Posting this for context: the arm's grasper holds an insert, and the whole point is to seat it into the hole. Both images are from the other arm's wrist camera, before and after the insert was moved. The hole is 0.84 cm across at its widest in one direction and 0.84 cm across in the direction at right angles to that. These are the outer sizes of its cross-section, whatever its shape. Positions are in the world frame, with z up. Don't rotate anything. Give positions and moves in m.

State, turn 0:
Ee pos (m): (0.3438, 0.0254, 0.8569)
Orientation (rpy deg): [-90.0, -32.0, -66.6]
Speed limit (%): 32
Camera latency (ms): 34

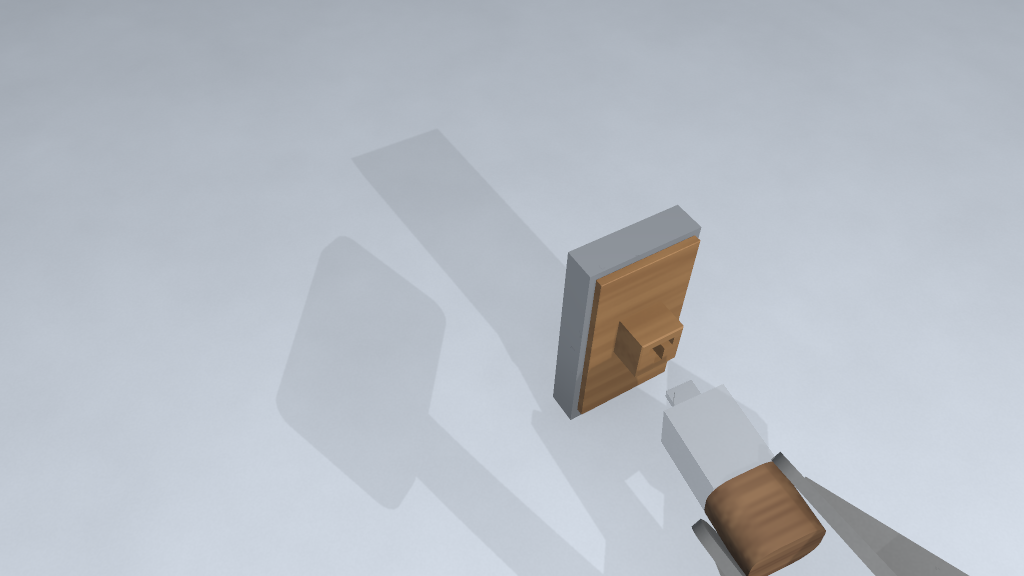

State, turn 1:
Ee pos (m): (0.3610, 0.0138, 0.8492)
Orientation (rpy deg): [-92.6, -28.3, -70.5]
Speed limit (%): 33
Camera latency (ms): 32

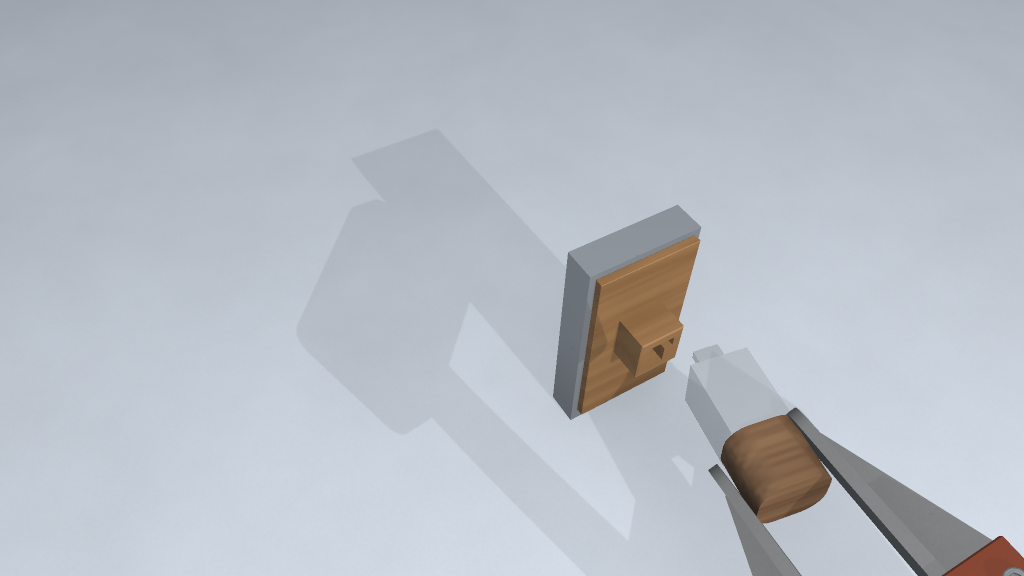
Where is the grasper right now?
(0.3610, 0.0138, 0.8492)
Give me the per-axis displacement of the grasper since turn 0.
(0.0172, -0.0116, -0.0077)
